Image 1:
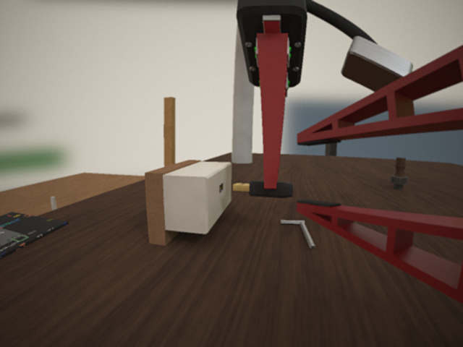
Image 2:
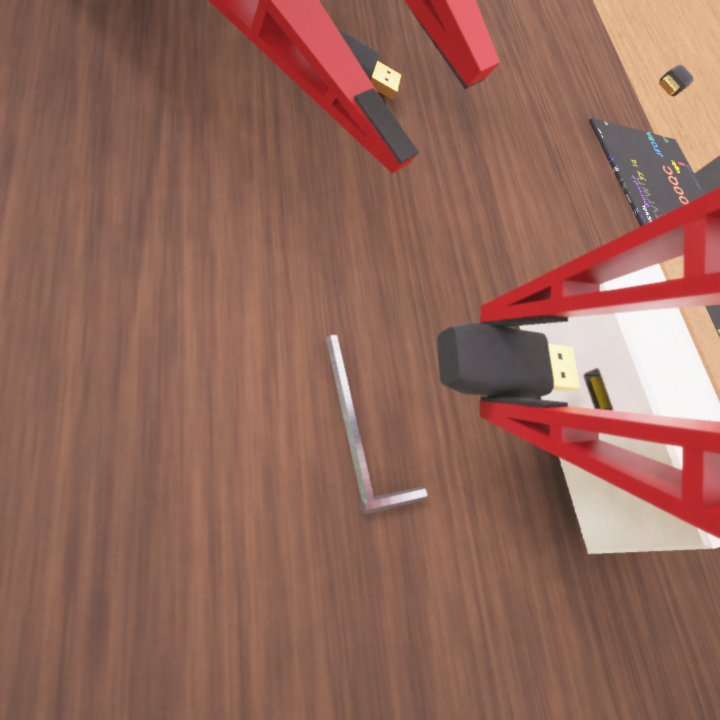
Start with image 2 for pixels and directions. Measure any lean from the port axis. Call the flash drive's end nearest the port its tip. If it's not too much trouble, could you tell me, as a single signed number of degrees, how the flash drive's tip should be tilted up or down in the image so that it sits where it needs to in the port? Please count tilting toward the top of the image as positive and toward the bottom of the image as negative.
+5°

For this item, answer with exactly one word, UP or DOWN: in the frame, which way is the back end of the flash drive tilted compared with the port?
UP

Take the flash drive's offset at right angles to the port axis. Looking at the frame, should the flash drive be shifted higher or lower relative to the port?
Lower

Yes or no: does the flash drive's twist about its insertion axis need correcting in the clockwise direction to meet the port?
No

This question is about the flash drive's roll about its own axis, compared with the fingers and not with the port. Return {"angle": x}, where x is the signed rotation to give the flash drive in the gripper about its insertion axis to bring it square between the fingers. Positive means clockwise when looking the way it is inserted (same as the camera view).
{"angle": 16}

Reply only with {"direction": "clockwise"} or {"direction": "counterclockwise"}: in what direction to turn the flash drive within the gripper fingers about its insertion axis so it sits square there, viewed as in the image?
{"direction": "clockwise"}
